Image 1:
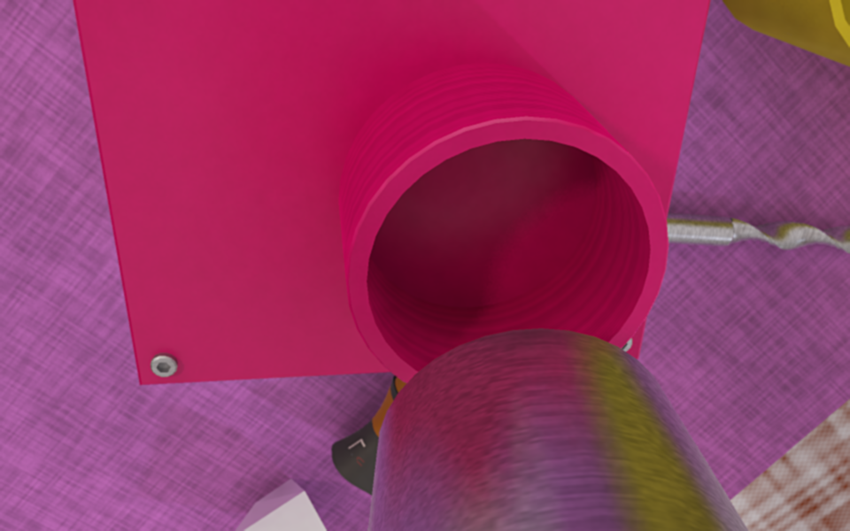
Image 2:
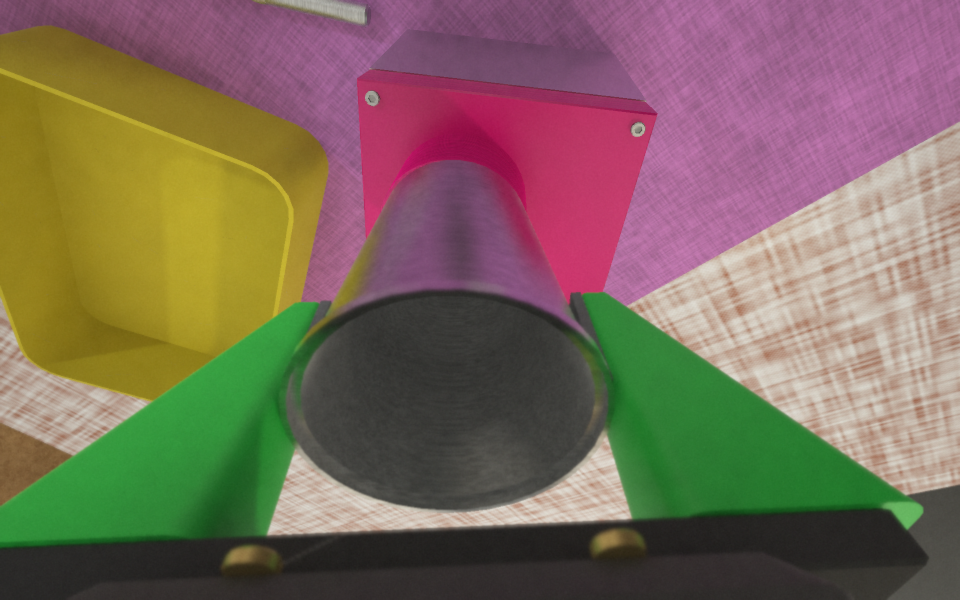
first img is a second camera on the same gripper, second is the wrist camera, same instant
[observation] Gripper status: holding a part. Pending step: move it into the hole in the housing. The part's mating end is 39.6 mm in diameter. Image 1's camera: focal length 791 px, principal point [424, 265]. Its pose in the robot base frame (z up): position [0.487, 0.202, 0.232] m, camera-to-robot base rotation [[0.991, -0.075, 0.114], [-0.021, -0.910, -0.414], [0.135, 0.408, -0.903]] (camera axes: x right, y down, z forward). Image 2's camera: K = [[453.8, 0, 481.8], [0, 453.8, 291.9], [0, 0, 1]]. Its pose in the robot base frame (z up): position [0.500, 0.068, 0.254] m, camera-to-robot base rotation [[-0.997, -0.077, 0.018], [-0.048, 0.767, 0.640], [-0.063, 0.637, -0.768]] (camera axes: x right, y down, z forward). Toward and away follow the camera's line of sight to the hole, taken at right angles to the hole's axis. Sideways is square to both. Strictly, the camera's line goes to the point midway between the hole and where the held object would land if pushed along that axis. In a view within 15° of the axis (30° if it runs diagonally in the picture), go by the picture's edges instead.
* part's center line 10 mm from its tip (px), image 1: [537, 507]
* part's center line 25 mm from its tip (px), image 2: [453, 280]
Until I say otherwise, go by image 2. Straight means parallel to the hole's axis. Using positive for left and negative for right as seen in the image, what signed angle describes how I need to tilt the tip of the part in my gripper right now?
-5.2°
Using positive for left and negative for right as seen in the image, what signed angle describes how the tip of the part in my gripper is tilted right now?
5.2°
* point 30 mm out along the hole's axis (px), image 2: [441, 283]
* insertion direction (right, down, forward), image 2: [0.06, -0.57, 0.82]
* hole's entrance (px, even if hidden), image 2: [453, 233]
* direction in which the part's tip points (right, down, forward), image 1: [-0.04, -0.49, 0.87]
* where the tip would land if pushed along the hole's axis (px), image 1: [489, 350]
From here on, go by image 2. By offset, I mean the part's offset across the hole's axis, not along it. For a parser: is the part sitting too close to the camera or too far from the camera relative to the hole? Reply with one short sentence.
It is too close to the camera.
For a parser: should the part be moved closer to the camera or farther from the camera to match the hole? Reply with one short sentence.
It should be moved farther from the camera.
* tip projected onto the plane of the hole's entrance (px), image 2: [462, 196]
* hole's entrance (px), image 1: [510, 276]
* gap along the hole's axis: 24 mm
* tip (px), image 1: [525, 451]
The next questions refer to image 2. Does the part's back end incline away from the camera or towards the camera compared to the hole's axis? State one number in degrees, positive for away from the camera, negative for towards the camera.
-1.4
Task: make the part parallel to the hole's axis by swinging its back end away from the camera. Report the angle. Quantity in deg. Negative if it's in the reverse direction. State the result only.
+1.4
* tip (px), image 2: [455, 230]
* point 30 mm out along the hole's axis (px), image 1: [568, 400]
